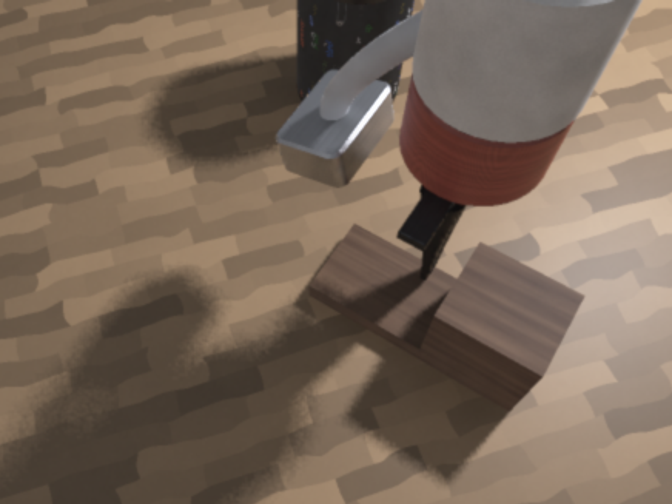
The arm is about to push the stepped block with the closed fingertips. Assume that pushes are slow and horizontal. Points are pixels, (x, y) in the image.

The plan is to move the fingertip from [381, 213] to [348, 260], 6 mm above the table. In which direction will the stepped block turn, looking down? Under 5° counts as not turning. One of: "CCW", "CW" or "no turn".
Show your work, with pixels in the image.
In the image, it goes mostly down.
The center of mass is at [469, 319]. Projected to the push's height, it's at [462, 332].
The push's line passes left of the center of mass.
Pushing down, left of the center of mass, turns it counterclockwise.
Answer: CCW
